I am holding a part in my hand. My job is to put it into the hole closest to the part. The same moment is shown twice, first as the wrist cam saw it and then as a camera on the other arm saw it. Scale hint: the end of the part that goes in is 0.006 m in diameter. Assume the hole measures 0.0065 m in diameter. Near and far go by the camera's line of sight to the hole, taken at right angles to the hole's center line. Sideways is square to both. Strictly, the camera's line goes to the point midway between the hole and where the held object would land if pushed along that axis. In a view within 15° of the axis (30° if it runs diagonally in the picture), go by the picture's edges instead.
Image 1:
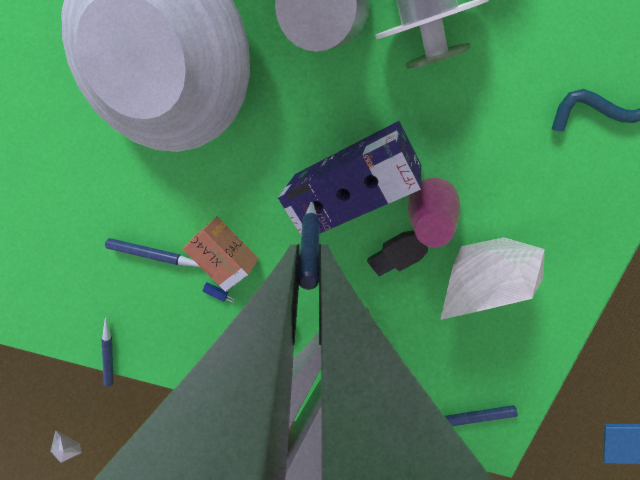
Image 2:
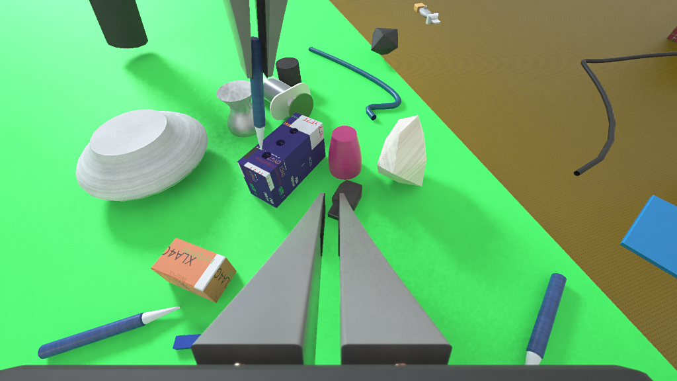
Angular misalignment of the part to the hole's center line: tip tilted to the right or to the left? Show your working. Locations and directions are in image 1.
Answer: Tip at [311, 203]
50 mm back along its center line: [309, 255]
If it were straight, that would be at [282, 256]
The difference has a component of 23.5 px to the right
At about 2.71 px/mm, that's 23.5 / 2.71 = 8.7 mm
Its tail end leans asin(8.7 / 50) = 10° that way, so its tip points to the left
Final answer: Left

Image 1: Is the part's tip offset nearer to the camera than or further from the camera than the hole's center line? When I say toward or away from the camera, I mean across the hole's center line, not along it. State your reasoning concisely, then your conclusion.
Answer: Image 1: tip at [311, 203], hole at [316, 207]
Image 2: tip at [261, 149], hole at [266, 155]
Let g be the gap along the axis, d the offset away from image 1's camera, and s the offset to the right in image 1
s ≈ -3.0 mm
In image 1 it looks -0.7 mm out along the axis: 0.45 g + 0.89 d + 0.01 s = -0.7
In image 2 it looks 4.5 mm out along the axis: 0.75 g - 0.62 d - 0.24 s = 4.5
Solving: g = 3.1 mm, d = -2.3 mm
Final answer: Nearer
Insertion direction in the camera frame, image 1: [0.20, -0.46, 0.86]
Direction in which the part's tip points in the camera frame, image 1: [0.00, -0.45, 0.89]
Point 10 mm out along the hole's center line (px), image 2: [262, 143]
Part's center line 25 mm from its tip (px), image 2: [259, 116]
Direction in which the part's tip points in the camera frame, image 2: [-0.14, 0.70, 0.70]
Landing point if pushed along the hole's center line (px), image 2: [262, 152]
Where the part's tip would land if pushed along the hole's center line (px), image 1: [313, 200]

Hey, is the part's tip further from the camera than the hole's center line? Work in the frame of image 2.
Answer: Yes
